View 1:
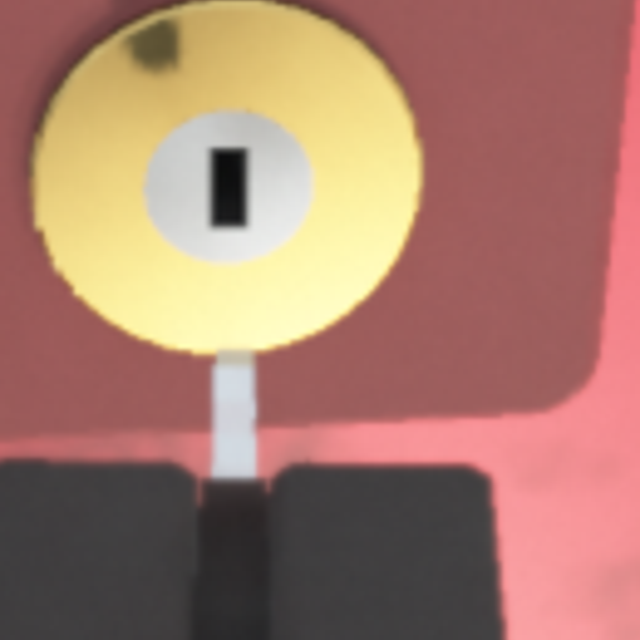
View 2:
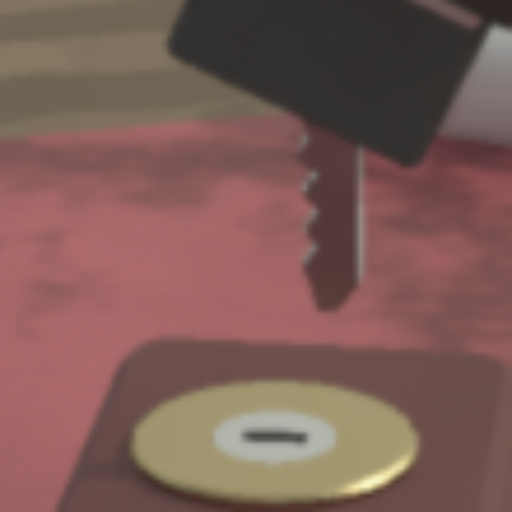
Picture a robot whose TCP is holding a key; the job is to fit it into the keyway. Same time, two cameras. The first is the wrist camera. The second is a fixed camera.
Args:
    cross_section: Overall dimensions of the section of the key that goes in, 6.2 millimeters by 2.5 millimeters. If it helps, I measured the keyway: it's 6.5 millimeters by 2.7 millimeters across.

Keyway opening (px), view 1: [228, 188]
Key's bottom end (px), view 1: [235, 359]
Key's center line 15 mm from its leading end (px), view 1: [233, 491]
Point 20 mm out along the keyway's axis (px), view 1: [253, 329]
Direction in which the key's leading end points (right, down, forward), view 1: [0.00, -0.47, 0.88]
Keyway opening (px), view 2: [274, 437]
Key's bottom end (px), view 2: [328, 306]
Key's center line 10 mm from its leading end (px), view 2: [328, 213]
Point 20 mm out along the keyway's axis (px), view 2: [274, 249]
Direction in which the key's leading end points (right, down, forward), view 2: [-0.02, 0.89, 0.46]
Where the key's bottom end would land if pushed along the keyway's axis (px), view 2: [328, 442]
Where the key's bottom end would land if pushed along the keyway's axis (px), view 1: [219, 255]
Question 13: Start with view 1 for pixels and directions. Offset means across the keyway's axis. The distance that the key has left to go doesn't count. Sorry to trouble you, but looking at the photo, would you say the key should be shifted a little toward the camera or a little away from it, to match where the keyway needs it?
toward
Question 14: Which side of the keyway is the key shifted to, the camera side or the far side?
The far side, 5 mm.
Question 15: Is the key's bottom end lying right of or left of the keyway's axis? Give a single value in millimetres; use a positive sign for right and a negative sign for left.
-1
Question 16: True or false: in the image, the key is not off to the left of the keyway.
False
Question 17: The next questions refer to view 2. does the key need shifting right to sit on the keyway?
no
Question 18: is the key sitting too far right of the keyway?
yes
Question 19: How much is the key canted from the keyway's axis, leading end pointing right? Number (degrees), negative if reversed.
+1
